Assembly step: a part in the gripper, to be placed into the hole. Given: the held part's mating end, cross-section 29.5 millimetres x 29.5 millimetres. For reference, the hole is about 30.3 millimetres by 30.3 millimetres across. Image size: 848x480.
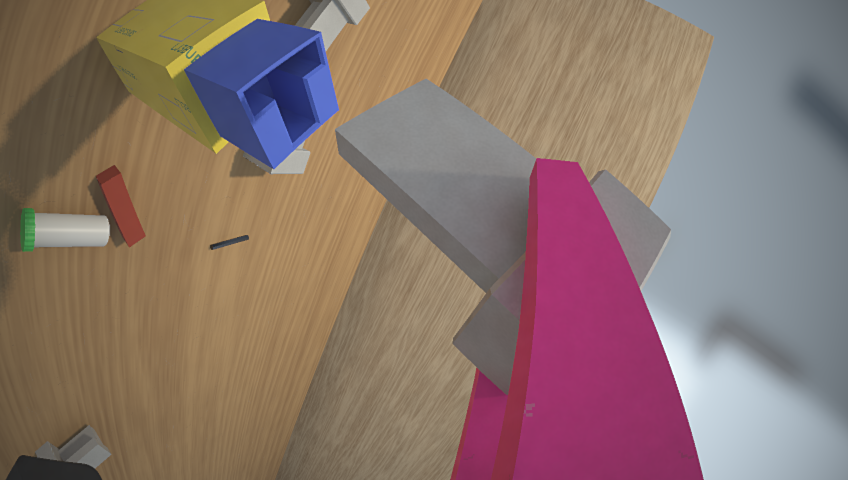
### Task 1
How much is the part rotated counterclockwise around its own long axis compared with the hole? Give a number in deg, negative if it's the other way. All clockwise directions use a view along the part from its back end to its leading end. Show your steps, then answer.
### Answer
Across its leading end, its midline runs from (341, 168) to (421, 117)
Matched to the hole, that would run from (341, 169) to (422, 116)
So it's rolled about 2° clockwise
=> -2

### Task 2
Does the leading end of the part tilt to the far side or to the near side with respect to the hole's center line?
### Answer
far side

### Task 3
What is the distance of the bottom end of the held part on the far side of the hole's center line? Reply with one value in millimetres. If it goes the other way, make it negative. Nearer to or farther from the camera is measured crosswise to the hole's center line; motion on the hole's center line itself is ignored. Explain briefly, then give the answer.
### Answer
Leading end at (383, 140), hole at (295, 101)
Gap along the axis ≈ 37.5 mm
Pushed straight in, it lands at (294, 101)
Its miss has a component of 0.3 px to the near side
Scale that way ≈ 2.05 px/mm
Offset = 0.3 / 2.05 = 0.1 mm
=> -0.1

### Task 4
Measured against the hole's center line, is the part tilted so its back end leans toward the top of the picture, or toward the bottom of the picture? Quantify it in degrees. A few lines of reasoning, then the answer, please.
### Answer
Leading end at (383, 140)
30 mm back along its center line: (463, 209)
If it were straight, that would be at (479, 187)
The difference has a component of 26.5 px toward the bottom of the picture
At about 4.01 px/mm, that's 26.5 / 4.01 = 6.6 mm
Its back end leans asin(6.6 / 30) = 13° that way, so its leading end points toward the top of the picture
=> down, 13°
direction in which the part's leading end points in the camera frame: [-0.70, -0.66, 0.28]
